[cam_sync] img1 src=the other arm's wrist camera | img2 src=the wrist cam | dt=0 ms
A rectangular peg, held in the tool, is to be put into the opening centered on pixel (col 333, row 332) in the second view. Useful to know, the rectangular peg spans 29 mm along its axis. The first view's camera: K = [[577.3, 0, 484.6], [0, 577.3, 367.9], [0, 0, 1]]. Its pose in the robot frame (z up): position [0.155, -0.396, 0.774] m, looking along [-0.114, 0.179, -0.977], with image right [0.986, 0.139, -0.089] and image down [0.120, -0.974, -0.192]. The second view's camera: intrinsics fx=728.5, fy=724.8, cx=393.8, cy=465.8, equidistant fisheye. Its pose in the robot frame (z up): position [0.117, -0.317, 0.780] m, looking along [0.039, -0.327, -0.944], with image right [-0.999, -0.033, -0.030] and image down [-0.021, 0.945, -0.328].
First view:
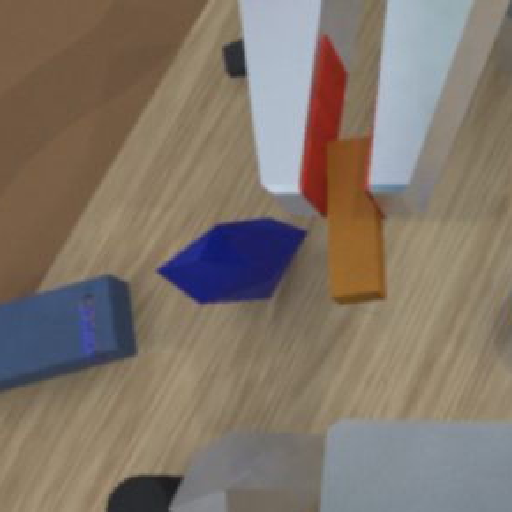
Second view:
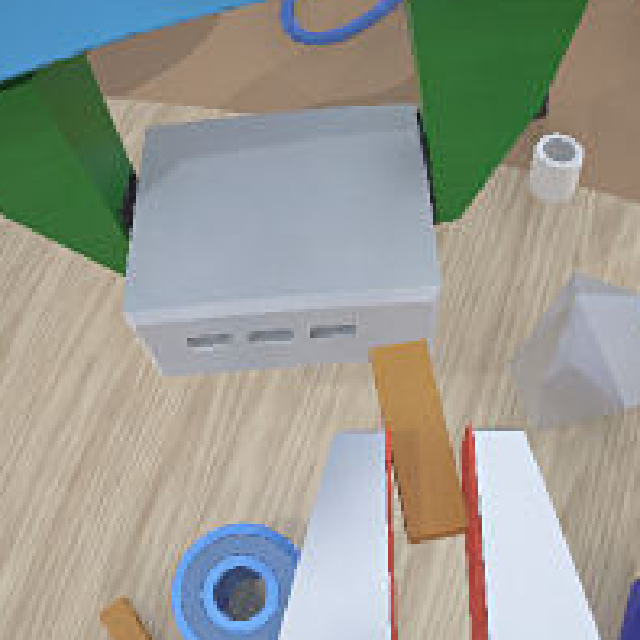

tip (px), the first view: (358, 298)
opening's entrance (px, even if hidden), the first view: (445, 426)
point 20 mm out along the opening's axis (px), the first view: (449, 333)
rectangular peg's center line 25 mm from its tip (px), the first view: (353, 167)
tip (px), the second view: (397, 350)
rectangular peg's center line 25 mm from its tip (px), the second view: (432, 506)
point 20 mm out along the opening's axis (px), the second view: (338, 426)
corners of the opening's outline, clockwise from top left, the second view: (310, 328), (355, 324), (356, 336), (312, 339)
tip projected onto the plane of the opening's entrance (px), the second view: (388, 250)
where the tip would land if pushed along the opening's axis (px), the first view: (350, 406)

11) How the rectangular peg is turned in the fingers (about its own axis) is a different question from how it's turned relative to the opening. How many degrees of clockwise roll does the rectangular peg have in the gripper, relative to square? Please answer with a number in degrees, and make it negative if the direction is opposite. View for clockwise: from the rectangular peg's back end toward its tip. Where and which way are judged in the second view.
0

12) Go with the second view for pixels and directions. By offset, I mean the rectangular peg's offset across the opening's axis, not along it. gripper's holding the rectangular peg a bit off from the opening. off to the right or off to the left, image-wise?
to the right

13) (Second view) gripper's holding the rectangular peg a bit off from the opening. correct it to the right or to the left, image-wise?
to the left

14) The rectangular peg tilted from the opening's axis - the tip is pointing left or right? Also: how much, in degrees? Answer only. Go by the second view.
left, 7°

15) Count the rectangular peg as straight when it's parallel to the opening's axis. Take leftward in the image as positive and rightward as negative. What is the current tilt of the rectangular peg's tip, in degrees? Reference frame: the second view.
7°

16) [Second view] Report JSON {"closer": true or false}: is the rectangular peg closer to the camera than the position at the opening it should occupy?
{"closer": true}

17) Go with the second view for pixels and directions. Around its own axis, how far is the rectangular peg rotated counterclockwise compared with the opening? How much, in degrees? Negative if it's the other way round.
0
